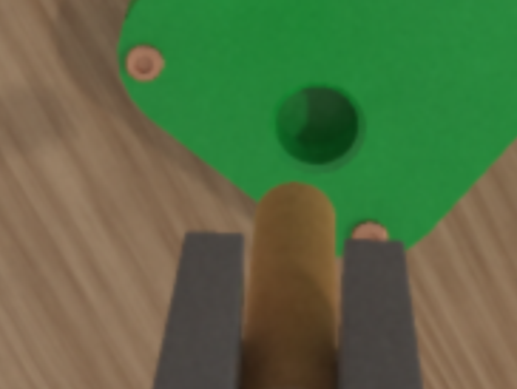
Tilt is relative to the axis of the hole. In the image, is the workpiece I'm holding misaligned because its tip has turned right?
Yes
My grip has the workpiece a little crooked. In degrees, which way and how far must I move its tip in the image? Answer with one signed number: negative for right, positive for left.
2°
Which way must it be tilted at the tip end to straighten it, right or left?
left
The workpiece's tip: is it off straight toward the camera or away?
Toward, by 2°.
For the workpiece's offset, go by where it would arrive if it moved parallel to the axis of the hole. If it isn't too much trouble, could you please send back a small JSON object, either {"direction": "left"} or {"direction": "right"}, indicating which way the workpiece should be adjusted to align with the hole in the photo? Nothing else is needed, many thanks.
{"direction": "right"}
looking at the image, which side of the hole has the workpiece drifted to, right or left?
left
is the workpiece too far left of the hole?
yes
